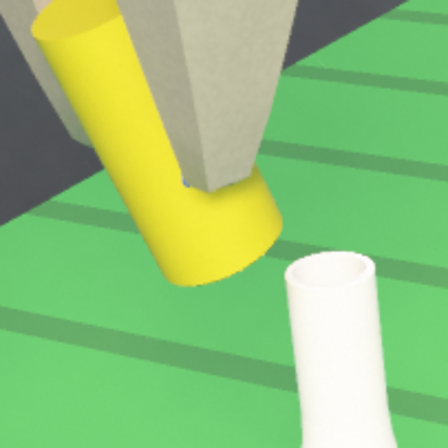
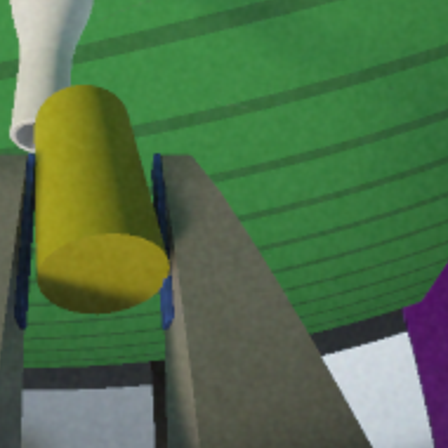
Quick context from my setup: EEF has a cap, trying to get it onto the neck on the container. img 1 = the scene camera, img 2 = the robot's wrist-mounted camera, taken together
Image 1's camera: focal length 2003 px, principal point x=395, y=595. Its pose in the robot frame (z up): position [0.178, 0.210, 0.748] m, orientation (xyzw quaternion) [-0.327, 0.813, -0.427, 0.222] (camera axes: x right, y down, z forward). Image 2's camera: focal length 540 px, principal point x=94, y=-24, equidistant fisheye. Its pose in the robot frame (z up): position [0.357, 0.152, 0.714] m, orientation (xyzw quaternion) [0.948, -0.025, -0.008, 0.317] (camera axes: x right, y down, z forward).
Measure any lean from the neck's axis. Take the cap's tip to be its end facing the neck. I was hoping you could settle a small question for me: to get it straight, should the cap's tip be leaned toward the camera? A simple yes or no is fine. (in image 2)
Yes
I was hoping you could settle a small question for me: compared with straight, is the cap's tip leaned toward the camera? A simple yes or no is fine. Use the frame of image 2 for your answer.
No
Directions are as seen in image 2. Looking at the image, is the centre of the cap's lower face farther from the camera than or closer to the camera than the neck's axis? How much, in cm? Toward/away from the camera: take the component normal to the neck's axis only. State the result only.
Closer, 0.94 cm
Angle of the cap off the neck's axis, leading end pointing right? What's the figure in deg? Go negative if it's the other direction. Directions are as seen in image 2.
-4
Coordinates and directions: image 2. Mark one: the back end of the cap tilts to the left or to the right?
right
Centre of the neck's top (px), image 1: x=329, y=269
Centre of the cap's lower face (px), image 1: x=223, y=247
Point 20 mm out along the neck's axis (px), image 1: x=311, y=98
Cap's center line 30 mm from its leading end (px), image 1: x=102, y=13
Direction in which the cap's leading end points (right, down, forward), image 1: [0.37, 0.71, 0.60]
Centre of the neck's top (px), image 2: x=39, y=137
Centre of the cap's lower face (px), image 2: x=81, y=123
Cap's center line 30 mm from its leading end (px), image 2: x=102, y=267
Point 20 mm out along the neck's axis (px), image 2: x=31, y=238
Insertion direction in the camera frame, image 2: [0.00, -0.60, 0.80]
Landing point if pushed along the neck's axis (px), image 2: x=82, y=106
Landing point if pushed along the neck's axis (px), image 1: x=227, y=276
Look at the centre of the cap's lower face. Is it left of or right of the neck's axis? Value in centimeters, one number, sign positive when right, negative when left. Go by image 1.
-1.17
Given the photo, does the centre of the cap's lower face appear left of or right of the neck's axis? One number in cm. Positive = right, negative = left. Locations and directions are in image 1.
-1.17
